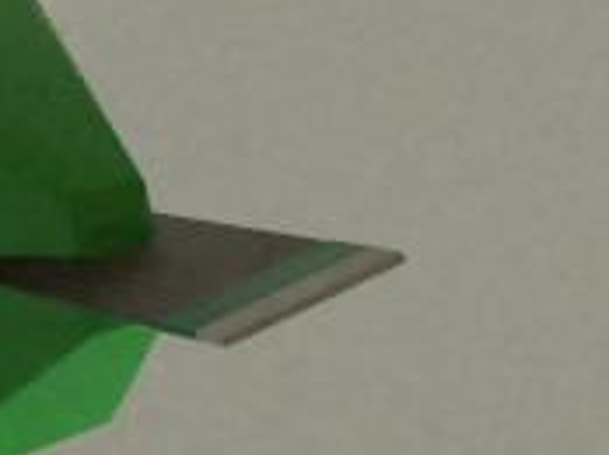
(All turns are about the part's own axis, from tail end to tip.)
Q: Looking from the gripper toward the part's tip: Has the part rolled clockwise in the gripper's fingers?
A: Yes
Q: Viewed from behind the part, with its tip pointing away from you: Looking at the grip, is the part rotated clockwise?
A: Yes
